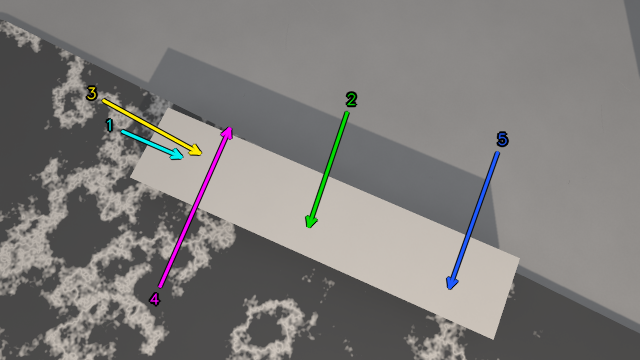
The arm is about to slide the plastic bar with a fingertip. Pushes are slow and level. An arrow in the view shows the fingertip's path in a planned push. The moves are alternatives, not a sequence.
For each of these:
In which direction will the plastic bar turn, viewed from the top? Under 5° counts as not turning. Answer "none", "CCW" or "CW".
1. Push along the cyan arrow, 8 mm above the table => none
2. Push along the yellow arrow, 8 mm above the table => none
